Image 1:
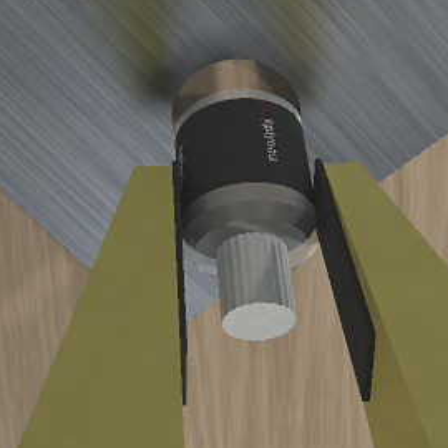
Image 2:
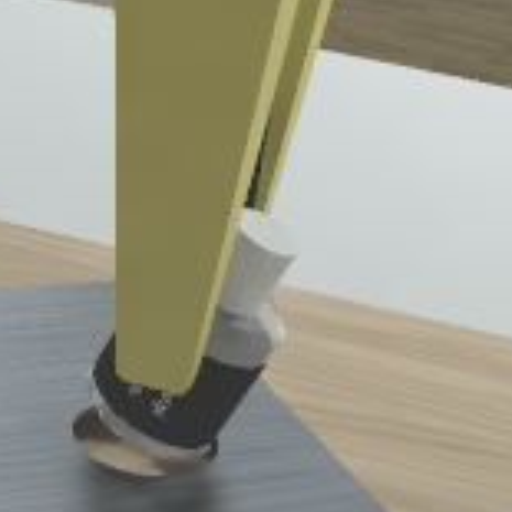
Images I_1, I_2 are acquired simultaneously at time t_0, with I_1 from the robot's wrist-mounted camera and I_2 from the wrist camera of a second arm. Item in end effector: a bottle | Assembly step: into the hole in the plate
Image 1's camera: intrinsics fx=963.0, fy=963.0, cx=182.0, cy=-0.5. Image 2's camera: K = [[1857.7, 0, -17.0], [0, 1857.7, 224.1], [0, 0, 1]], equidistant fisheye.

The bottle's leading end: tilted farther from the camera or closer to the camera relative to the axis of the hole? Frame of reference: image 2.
farther

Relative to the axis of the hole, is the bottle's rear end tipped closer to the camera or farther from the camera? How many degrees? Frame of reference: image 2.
closer, 4 degrees

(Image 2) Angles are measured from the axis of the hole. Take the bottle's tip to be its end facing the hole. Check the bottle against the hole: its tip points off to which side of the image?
Left
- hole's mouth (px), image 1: (236, 117)
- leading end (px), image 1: (237, 123)
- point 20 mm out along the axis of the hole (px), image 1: (246, 176)
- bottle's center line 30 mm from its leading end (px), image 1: (253, 271)
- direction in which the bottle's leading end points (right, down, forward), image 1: [-0.04, -0.68, 0.73]
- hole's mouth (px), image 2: (145, 436)
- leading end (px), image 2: (143, 416)
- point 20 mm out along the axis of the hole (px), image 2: (164, 326)
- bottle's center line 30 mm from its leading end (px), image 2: (238, 275)
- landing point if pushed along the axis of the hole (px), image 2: (140, 435)
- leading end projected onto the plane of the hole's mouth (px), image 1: (235, 113)
